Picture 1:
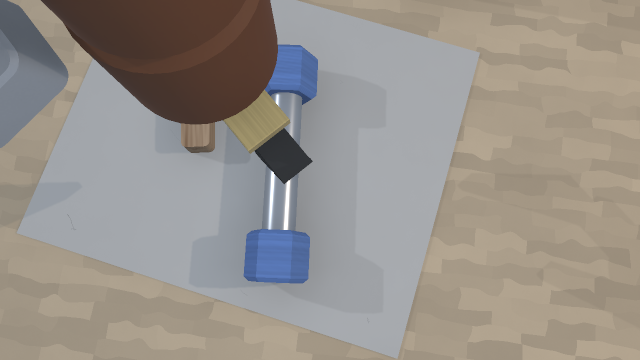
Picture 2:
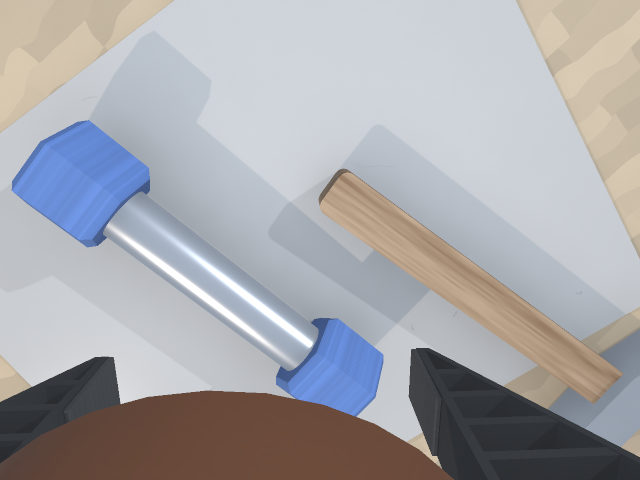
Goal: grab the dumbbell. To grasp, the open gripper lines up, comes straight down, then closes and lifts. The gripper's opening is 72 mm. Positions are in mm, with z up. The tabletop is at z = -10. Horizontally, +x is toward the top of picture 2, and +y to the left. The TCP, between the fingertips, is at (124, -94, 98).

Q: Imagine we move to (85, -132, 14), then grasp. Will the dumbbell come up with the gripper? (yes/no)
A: no

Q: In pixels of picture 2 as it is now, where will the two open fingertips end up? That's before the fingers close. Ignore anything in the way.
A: (288, 350) and (442, 345)

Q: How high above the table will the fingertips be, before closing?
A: 24 mm

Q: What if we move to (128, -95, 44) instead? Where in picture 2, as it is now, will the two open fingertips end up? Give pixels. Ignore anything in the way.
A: (179, 285) and (376, 281)

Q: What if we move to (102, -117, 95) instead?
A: (219, 445) and (485, 436)

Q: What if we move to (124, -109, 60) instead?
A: (212, 315) and (427, 309)

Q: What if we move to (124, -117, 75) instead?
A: (226, 336) and (465, 330)

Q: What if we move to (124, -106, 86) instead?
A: (179, 356) and (441, 349)
